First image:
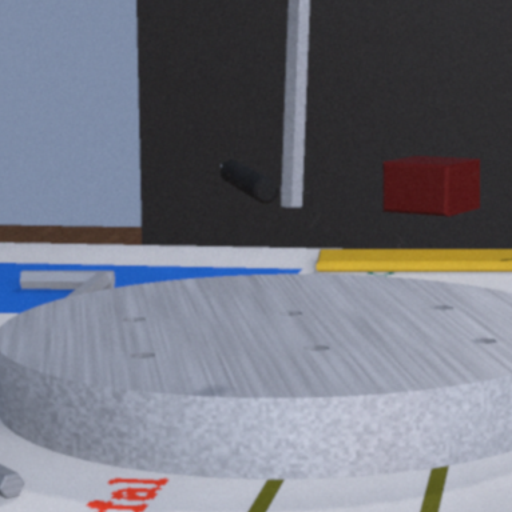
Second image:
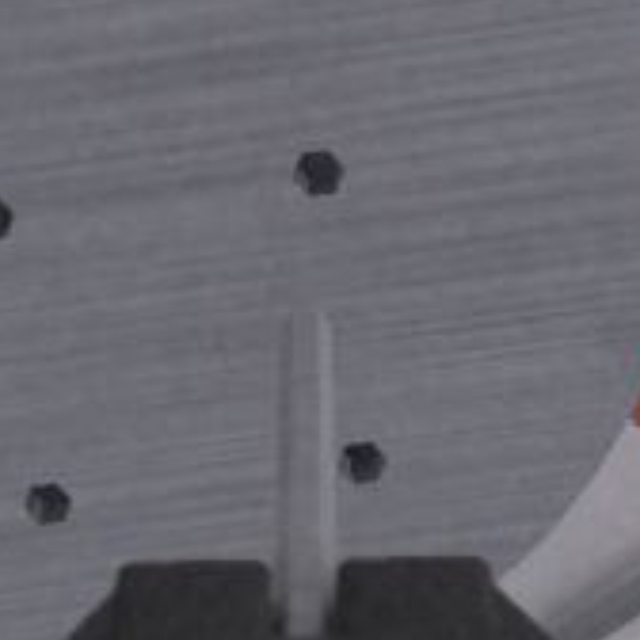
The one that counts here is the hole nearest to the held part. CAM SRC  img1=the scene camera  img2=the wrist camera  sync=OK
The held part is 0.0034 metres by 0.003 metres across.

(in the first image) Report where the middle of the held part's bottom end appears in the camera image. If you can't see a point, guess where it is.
(291, 206)
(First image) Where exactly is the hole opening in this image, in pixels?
(316, 347)
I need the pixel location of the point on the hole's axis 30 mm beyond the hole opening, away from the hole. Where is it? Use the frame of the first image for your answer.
(315, 143)
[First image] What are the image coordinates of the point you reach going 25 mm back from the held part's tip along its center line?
(297, 32)
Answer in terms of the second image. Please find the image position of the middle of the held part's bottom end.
(306, 323)
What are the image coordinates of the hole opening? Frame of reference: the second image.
(318, 173)
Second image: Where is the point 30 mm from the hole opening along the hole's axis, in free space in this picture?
(324, 332)
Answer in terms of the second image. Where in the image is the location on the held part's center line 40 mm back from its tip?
(305, 590)
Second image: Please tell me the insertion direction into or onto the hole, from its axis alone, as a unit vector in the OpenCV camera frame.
[-0.02, -0.39, 0.92]
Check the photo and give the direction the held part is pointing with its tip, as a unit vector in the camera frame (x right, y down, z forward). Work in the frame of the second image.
[-0.01, -0.35, 0.94]
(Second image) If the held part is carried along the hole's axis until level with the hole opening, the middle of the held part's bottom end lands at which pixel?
(303, 215)
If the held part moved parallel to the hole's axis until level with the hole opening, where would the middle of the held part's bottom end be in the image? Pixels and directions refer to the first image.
(292, 346)
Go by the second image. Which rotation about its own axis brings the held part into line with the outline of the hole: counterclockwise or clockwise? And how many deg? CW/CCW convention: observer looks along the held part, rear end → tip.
Counterclockwise, 7 deg
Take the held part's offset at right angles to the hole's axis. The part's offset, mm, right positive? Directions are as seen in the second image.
-1.2 mm
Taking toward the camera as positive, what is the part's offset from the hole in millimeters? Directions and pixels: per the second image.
-3.4 mm
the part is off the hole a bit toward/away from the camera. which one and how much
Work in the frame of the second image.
away, 3.4 mm
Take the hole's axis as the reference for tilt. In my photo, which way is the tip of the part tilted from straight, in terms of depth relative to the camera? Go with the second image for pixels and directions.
Away from the camera
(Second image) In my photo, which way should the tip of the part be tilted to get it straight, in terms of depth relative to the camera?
Toward the camera
